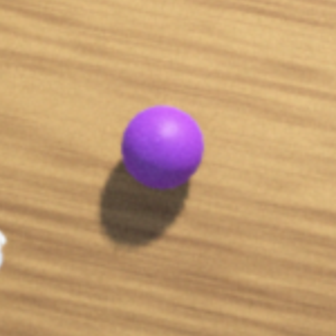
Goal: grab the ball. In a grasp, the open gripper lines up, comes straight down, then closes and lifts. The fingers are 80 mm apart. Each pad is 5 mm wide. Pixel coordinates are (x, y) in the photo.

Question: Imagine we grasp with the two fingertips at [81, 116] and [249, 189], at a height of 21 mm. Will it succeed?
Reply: Yes
